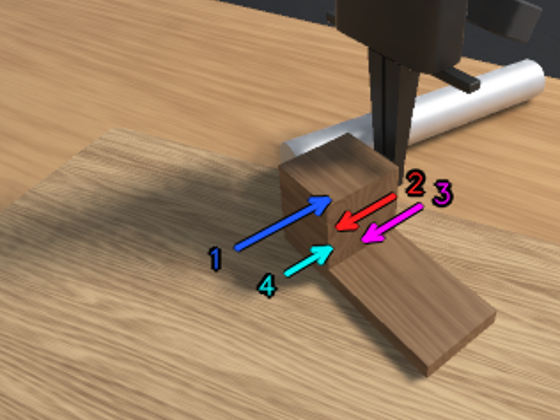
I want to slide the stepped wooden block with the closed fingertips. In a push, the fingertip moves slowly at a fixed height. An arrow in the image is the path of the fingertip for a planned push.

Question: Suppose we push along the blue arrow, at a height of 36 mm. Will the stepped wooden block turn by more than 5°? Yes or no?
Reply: Yes
